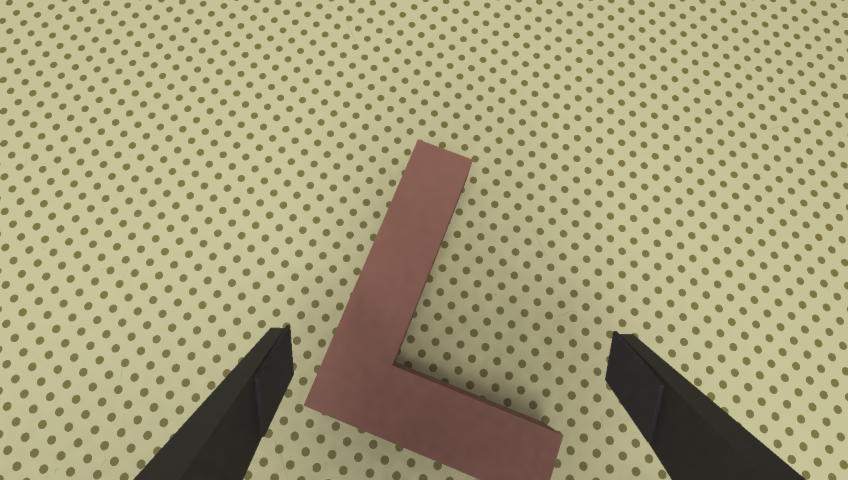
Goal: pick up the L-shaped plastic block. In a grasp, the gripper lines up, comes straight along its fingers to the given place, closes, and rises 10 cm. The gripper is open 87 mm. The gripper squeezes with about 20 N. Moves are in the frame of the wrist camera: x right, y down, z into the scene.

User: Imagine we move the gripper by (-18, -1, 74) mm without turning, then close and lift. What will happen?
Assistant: It's held firmly, and lifts cleanly.

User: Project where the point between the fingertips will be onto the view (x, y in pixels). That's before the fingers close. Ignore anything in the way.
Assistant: (401, 306)

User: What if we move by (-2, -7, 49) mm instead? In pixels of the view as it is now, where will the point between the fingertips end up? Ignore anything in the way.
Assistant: (438, 302)

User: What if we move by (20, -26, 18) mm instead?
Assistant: (511, 255)
